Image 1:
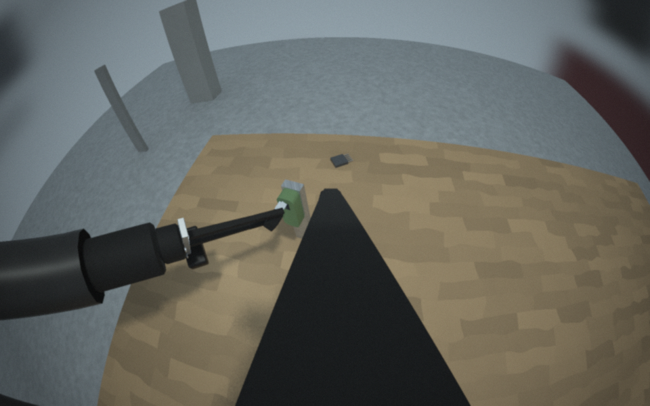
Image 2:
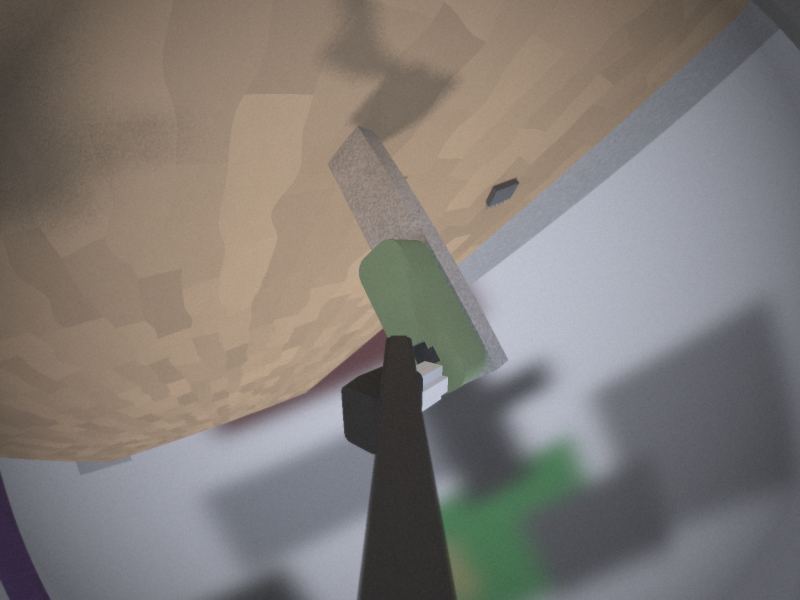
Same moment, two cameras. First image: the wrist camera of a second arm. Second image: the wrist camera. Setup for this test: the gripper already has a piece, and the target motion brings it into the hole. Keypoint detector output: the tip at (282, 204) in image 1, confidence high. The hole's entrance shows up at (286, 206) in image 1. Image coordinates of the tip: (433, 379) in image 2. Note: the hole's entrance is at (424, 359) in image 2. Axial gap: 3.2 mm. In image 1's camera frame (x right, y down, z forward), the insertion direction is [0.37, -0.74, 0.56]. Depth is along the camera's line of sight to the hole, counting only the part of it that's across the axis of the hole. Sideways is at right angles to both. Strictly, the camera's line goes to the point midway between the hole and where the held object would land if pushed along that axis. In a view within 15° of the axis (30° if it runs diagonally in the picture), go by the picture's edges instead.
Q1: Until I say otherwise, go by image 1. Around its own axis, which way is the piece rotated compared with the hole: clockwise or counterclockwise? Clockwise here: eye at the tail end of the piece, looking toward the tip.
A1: clockwise

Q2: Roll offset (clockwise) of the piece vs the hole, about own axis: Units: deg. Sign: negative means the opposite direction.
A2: 35

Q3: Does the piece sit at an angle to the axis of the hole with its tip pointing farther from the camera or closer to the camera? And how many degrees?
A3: 0°

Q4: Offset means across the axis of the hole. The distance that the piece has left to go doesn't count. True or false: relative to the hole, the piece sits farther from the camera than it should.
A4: False

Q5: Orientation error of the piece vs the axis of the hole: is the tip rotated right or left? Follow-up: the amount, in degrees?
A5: 0°

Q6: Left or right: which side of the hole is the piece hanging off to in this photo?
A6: left

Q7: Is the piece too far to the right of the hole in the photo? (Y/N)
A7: N

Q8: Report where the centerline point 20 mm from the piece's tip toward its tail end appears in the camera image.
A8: (274, 217)

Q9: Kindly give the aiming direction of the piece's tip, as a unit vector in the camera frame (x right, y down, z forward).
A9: [0.37, -0.74, 0.56]

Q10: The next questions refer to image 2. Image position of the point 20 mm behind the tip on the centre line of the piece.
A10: (393, 402)

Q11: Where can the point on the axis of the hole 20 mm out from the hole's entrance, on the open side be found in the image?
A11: (384, 378)

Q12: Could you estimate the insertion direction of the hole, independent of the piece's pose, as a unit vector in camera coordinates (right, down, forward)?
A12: [0.63, -0.13, 0.76]

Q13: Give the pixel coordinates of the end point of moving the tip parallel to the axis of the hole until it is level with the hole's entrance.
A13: (438, 376)

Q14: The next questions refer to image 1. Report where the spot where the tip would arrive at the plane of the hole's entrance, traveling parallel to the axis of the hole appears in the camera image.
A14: (284, 202)

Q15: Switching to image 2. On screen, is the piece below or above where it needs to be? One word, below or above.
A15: below

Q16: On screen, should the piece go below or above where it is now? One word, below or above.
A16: above
